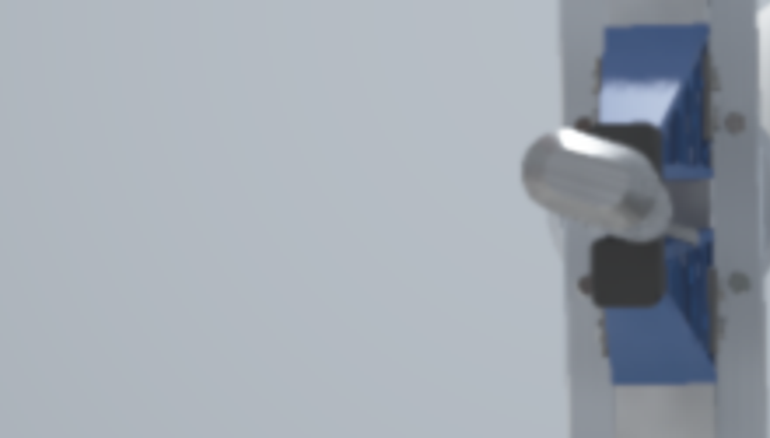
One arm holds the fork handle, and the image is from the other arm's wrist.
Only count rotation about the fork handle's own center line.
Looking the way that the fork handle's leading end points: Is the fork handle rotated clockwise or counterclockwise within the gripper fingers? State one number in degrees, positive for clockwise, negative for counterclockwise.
-17.4
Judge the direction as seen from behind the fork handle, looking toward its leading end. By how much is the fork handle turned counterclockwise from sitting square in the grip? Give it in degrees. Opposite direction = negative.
17.4
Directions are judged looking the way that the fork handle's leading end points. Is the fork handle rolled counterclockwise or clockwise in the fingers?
counterclockwise
